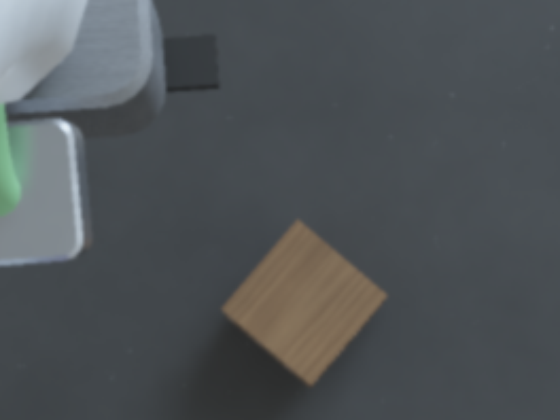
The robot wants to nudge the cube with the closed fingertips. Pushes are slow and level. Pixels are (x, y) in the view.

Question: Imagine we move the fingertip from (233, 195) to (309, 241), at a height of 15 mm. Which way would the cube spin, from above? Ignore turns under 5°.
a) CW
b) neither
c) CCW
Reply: a
